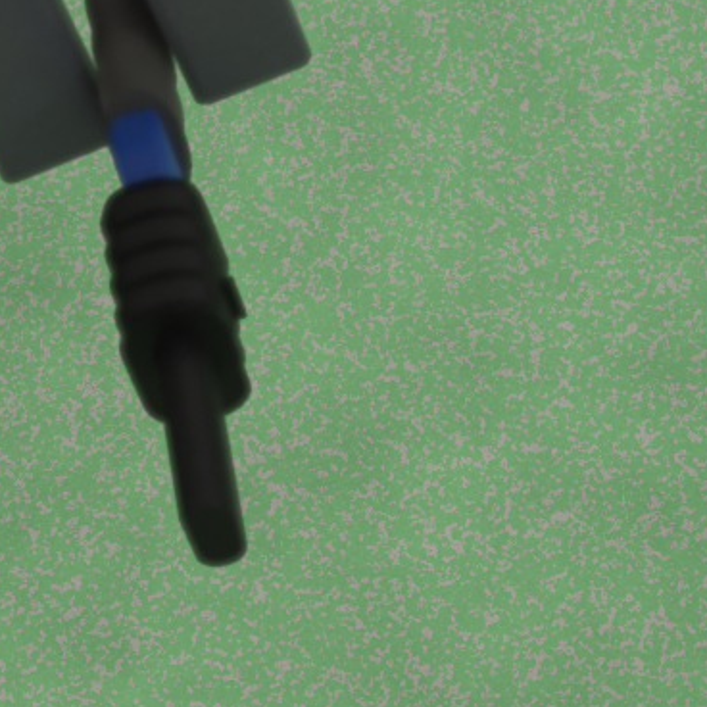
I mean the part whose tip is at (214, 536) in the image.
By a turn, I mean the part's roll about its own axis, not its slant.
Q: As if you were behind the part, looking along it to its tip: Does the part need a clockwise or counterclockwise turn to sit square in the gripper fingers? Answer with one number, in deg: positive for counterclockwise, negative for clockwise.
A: -3.1

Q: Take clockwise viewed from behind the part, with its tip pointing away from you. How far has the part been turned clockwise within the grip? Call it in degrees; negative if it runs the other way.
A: -3.1

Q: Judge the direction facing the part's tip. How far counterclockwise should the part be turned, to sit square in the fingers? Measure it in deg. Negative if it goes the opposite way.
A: 3.1

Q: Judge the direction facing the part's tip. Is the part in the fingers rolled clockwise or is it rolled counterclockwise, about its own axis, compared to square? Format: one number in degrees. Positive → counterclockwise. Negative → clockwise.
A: -3.1
